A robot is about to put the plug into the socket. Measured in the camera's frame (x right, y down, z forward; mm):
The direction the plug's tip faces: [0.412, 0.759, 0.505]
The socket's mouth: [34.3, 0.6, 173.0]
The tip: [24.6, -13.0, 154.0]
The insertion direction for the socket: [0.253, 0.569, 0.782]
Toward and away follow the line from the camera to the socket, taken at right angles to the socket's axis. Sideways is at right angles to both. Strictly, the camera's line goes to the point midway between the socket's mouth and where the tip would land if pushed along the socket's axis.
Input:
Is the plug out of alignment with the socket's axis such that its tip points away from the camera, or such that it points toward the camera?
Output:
Toward

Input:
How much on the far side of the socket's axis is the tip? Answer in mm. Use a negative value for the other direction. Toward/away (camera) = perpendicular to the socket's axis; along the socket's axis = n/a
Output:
0

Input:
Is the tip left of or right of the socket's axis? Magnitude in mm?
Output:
4 mm left

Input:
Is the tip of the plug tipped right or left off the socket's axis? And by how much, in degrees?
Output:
10° right
